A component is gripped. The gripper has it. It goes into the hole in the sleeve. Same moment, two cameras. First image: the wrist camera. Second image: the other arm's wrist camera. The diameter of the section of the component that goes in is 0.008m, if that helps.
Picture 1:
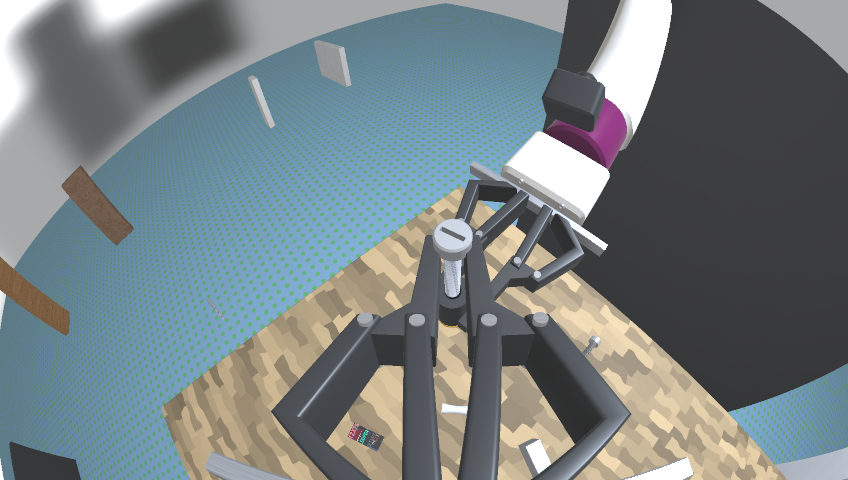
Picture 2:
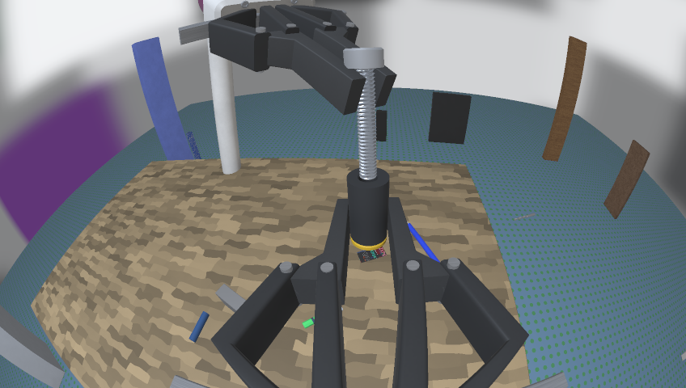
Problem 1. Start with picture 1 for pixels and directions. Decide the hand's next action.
It's lined up and straight, so slide it straight in.
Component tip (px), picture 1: (452, 290)
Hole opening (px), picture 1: (452, 291)
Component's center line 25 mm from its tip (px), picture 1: (452, 270)
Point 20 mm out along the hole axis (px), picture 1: (452, 275)
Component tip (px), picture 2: (368, 176)
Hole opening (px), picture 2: (368, 176)
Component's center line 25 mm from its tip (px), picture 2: (366, 123)
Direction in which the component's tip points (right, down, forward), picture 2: [0.07, 0.83, 0.55]
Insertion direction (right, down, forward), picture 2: [0.07, 0.83, 0.55]
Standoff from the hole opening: 0.4 mm
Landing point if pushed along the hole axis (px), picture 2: (368, 176)
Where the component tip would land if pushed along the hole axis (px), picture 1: (452, 291)
